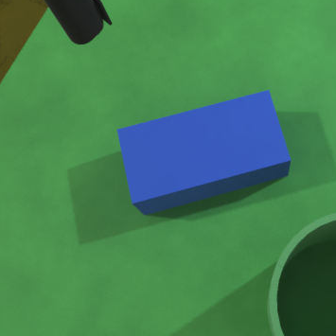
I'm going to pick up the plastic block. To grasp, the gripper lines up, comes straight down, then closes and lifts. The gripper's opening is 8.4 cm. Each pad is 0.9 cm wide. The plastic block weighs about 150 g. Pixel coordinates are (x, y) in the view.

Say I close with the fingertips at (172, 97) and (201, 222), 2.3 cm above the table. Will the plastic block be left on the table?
No.
